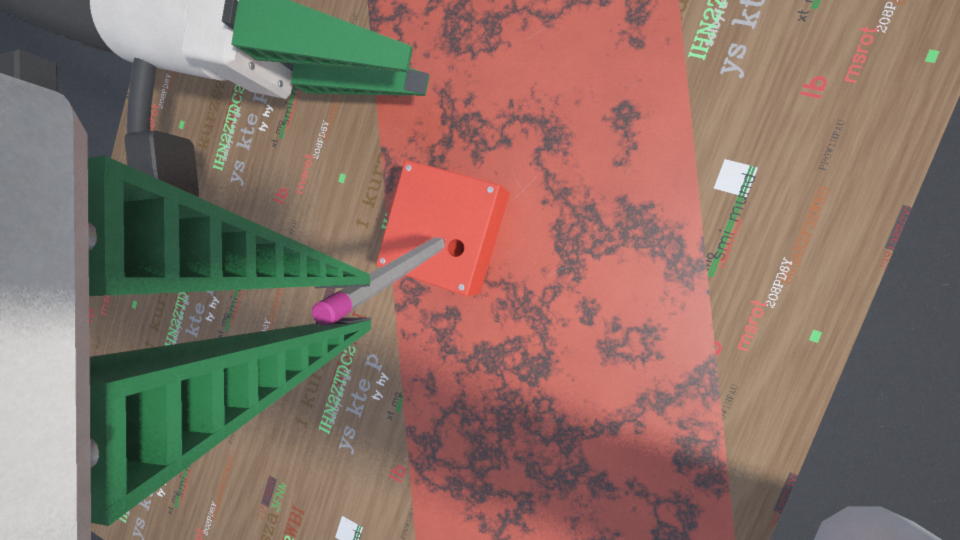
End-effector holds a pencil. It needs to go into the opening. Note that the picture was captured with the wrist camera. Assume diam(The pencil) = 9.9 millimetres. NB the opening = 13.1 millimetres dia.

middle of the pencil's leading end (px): [445, 239]
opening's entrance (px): [456, 248]
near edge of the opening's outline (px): [464, 249]
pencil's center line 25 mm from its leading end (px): [432, 247]
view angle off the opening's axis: 18 degrees
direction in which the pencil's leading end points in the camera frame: [0.25, -0.27, 0.93]
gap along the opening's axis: 23.7 mm
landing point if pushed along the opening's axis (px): [456, 241]
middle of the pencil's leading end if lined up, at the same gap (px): [445, 246]
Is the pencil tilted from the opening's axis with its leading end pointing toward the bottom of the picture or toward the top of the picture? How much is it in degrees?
15 degrees up
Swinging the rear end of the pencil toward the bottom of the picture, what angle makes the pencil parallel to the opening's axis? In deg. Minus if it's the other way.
-15
